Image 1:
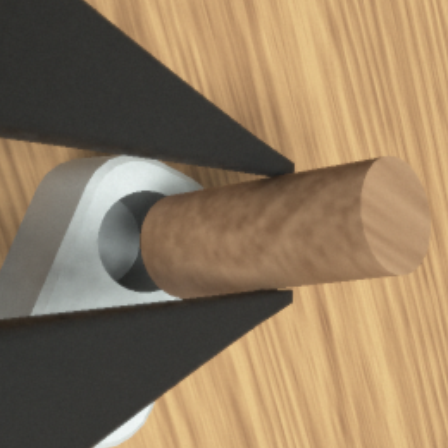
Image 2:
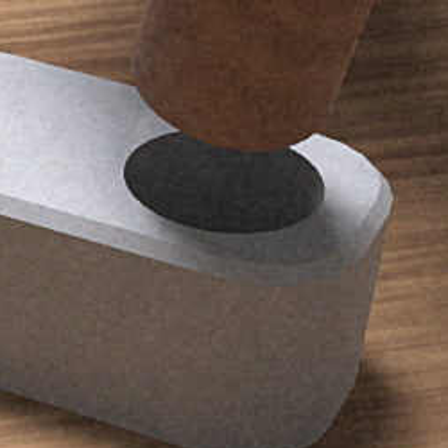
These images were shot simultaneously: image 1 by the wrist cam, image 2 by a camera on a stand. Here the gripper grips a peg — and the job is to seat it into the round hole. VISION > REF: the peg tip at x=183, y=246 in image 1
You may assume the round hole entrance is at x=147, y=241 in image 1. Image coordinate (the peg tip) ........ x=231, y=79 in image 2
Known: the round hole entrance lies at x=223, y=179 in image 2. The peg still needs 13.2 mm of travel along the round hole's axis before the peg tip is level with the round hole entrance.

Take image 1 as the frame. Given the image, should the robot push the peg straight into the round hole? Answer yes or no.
No. Tilt the peg's rear end 7° toward the bottom of the picture and 12° toward the viewer, pivoting on its tip. Move the peg 0.8 mm toward the top of the picture and 0.9 mm toward the viewer. Then push it straight in.
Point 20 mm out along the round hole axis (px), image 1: x=197, y=243
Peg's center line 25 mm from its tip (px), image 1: x=271, y=233
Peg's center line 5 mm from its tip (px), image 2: x=243, y=44
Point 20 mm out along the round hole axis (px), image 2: x=246, y=20
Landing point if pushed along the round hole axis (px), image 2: x=217, y=182
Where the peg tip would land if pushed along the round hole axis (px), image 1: x=151, y=245
